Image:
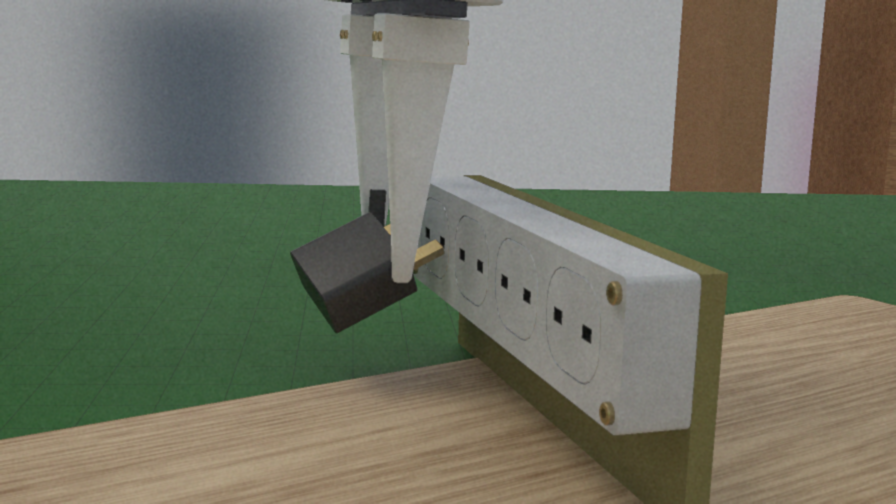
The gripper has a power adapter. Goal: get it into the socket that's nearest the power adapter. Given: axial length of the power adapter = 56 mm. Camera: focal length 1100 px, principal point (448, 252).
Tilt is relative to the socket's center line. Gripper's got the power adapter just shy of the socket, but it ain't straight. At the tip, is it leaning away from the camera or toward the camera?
Toward
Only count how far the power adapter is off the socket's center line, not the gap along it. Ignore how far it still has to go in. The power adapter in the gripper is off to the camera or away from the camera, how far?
To the camera, 3.7 mm.
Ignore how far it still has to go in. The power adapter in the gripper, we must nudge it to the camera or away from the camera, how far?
Away from the camera, 3.7 mm.
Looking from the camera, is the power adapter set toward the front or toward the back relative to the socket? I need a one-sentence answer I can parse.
It is set toward the front.
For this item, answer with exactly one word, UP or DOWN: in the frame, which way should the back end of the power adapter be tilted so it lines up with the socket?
UP
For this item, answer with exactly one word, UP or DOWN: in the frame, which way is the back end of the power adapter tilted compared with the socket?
DOWN
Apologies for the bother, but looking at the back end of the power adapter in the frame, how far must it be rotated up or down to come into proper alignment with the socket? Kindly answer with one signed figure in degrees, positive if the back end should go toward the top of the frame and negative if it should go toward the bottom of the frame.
+25°
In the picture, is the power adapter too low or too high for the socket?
It's too high in the picture.
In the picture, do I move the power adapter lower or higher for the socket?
Move it lower in the picture.
